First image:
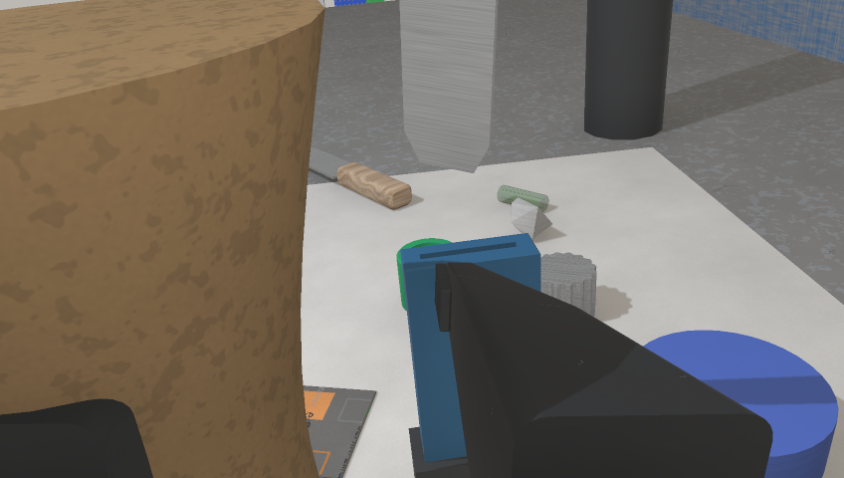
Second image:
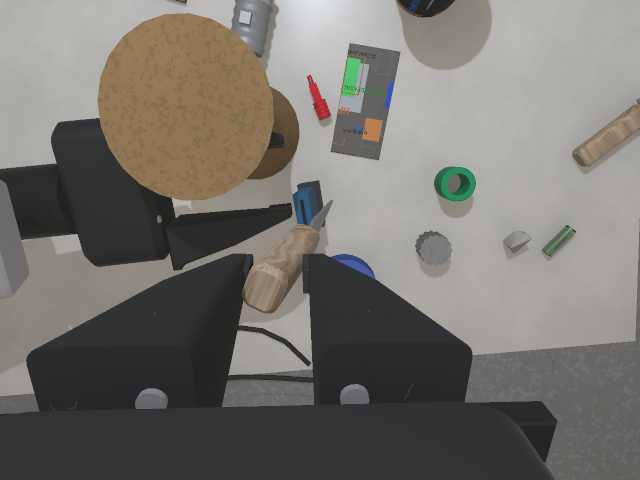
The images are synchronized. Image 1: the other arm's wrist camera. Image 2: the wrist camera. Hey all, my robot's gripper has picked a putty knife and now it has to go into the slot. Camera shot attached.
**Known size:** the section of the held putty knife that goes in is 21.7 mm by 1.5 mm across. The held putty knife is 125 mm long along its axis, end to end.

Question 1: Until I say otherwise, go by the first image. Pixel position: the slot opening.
(468, 250)
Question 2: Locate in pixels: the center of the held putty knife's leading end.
(446, 167)
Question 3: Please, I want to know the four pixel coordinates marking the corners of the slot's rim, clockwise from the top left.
(419, 254), (515, 241), (518, 246), (420, 259)
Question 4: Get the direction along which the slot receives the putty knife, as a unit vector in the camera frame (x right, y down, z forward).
[0.08, 0.89, 0.45]
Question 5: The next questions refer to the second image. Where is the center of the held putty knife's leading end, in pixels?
(327, 213)
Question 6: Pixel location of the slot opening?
(304, 216)
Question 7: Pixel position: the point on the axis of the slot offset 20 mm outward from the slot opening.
(301, 221)
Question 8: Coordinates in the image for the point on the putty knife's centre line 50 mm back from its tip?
(310, 233)
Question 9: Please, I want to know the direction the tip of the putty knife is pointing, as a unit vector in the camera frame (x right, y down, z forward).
[0.18, -0.27, 0.95]
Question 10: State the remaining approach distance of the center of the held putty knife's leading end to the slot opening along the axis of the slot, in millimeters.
15 mm
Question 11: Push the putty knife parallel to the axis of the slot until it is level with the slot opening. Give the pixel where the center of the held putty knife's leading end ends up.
(327, 210)
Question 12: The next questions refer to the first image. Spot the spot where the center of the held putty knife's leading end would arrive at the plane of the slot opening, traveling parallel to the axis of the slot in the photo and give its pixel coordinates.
(450, 221)
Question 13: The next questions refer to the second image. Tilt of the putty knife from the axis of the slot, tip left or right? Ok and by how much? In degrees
Right, 8 degrees
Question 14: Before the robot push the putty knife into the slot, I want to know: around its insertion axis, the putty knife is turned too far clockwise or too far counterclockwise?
Too far clockwise
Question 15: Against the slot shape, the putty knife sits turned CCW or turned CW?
CW
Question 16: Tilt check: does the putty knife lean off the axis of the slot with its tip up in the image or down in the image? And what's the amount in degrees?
Up, 4 degrees
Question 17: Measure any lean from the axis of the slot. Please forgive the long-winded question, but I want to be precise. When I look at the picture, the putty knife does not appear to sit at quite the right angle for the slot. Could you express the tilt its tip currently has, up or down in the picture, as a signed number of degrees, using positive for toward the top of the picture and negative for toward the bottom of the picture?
+4°
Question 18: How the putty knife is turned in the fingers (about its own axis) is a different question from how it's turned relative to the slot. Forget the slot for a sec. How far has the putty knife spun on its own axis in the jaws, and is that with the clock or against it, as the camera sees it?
22 degrees with the clock
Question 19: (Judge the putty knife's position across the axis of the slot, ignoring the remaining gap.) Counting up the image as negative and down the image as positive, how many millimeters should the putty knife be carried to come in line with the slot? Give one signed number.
+4 mm
